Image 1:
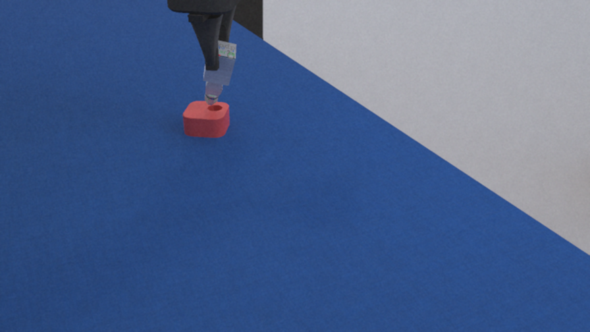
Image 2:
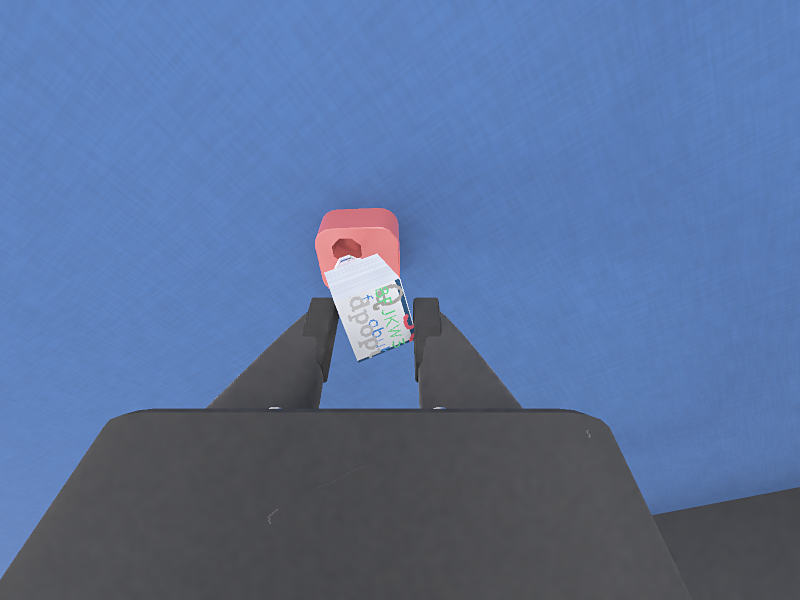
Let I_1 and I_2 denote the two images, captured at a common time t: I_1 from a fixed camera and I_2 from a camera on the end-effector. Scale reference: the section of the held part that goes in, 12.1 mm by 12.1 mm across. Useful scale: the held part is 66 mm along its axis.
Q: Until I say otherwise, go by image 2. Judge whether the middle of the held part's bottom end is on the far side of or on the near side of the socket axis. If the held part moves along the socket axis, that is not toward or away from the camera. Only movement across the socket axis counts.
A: far side
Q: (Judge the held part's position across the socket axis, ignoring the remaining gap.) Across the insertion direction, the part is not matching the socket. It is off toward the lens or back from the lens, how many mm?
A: Back from the lens, 4.4 mm.
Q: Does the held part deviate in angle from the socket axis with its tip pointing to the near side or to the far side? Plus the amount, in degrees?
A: far side, 22°
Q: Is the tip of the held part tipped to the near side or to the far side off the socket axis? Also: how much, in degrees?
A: far side, 22°
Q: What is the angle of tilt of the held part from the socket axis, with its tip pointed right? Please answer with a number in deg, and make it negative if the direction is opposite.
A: -12
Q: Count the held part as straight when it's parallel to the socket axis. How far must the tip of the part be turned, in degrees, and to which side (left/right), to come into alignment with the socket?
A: 12 degrees, right
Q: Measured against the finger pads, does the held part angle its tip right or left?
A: left
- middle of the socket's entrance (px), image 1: (214, 107)
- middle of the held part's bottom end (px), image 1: (210, 102)
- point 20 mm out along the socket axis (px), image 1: (213, 88)
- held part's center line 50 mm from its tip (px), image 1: (219, 63)
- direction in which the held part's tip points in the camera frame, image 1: [-0.29, 0.61, 0.74]
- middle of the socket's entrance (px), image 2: (347, 250)
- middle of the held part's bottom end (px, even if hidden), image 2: (346, 264)
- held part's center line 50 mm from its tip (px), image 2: (368, 303)
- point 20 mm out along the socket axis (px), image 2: (342, 275)
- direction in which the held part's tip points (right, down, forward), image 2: [-0.29, -0.36, 0.89]
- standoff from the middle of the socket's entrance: 5.1 mm
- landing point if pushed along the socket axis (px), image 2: (347, 258)
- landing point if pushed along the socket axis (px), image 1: (210, 107)
